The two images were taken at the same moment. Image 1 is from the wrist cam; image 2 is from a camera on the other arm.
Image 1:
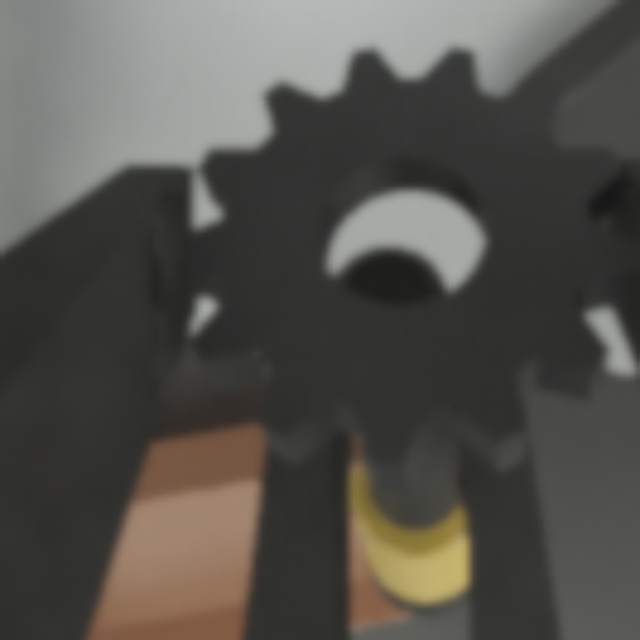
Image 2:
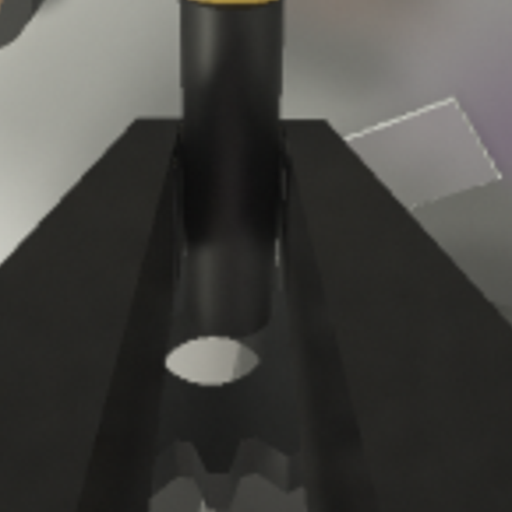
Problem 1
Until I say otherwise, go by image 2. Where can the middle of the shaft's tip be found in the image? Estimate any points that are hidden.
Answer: x=229, y=313
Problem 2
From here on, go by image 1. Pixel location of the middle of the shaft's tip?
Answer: x=385, y=290
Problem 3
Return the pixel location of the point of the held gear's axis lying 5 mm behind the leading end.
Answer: x=403, y=239
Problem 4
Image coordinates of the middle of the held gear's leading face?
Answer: x=407, y=261
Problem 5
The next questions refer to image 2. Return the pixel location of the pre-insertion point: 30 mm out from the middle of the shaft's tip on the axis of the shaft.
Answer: x=228, y=441
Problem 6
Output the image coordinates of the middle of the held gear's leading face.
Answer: x=211, y=342
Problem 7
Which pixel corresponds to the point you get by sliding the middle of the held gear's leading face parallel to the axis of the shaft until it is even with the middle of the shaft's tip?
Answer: x=211, y=313
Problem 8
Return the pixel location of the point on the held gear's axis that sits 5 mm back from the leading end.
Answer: x=212, y=365
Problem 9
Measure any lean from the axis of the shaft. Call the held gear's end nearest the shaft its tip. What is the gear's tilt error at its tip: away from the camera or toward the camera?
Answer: The tip is off by 2° away from the camera.
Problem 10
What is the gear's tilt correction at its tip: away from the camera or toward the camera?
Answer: The tip needs 2° toward the camera.
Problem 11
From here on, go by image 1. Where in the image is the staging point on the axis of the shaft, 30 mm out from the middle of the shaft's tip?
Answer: x=360, y=134
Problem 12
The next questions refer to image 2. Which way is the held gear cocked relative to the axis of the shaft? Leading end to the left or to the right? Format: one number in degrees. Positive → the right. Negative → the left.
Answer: -1
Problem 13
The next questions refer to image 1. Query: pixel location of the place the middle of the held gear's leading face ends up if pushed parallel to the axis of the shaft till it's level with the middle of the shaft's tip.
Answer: x=411, y=289
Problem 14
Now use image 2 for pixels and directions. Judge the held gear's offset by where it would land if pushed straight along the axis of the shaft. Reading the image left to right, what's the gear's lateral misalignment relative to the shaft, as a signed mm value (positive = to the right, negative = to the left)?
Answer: -2.9 mm
